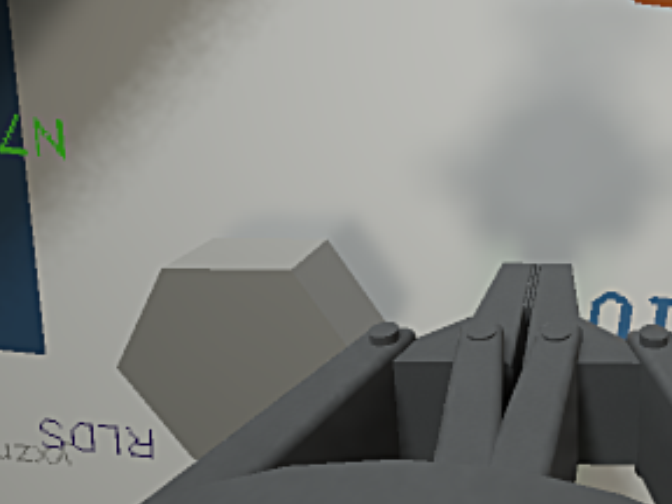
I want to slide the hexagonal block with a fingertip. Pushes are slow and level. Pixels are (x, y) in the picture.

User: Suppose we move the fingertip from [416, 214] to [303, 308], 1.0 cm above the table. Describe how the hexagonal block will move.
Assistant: It slides along with almost no turn.
